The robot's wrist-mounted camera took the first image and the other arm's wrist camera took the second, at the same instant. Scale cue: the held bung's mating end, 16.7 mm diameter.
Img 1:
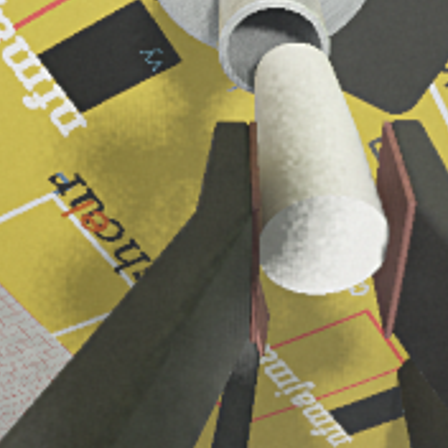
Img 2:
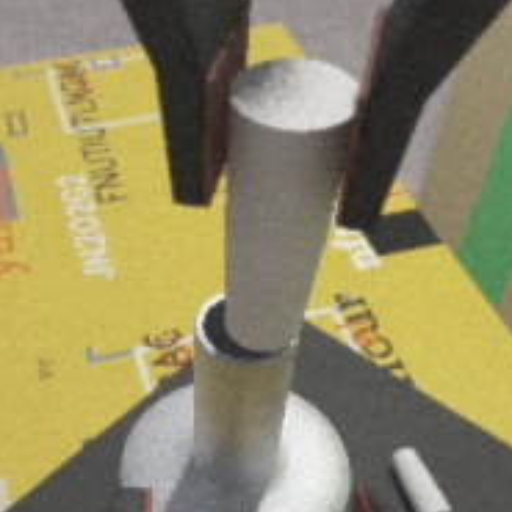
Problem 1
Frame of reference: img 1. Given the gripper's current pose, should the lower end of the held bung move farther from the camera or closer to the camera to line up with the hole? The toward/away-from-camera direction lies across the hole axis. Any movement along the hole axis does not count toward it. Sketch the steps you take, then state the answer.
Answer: Img 1: tip at [293, 77], hole at [274, 50]
Img 2: tip at [262, 323], hole at [246, 325]
Let g be the gap along the axis, d the offset away from img 1's camera, and s the offset to the right in img 1
s ≈ 2.9 mm
In img 1 it looks 5.1 mm out along the axis: 0.47 g + 0.88 d - 0.02 s = 5.1
In img 2 it looks 0.5 mm out along the axis: 0.69 g - 0.72 d = 0.5
Solving: g = 4.4 mm, d = 3.5 mm
=> closer
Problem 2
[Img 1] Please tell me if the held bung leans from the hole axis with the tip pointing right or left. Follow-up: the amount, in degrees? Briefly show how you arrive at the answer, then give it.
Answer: Tip at [293, 77]
30 mm back along its center line: [312, 179]
If it were straight, that would be at [308, 178]
The difference has a component of 3.9 px right
At about 6.82 px/mm, that's 3.9 / 6.82 = 0.6 mm
Its rear end leans asin(0.6 / 30) = 1° that way, so its tip points left
=> left, 1°
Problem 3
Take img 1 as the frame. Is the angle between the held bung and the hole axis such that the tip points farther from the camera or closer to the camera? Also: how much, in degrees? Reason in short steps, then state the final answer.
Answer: If it were straight, the held bung would be seen about 30° from end-on
It's seen about 30° from end-on
Its rear end leans 30 - 30 = 0°
=> 0°
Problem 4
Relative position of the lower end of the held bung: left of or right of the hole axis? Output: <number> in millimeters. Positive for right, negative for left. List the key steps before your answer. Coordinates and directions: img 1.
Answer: Tip at [293, 77], hole at [274, 50]
Gap along the axis ≈ 4.4 mm
Pushed straight in, it lands at [292, 65]
Its miss has a component of 15.9 px right
Scale that way ≈ 5.47 px/mm
Offset = 15.9 / 5.47 = 2.9 mm
=> +2.9
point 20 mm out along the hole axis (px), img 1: [280, 108]
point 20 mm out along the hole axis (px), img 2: [253, 243]
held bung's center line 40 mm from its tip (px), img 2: [290, 125]
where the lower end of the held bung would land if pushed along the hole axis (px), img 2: [260, 339]
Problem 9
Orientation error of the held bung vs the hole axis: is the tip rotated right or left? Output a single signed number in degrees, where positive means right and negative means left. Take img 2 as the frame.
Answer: -1
